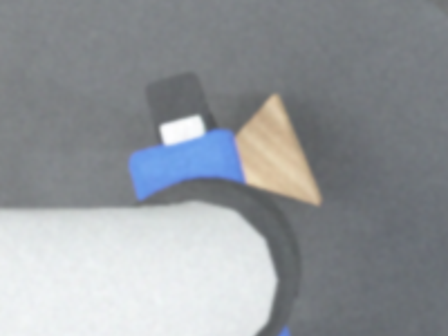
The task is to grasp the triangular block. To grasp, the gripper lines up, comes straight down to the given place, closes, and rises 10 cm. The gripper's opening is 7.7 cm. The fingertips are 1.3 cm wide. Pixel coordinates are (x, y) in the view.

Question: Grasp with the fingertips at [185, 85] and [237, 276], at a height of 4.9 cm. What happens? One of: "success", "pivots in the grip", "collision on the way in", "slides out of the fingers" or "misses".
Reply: misses
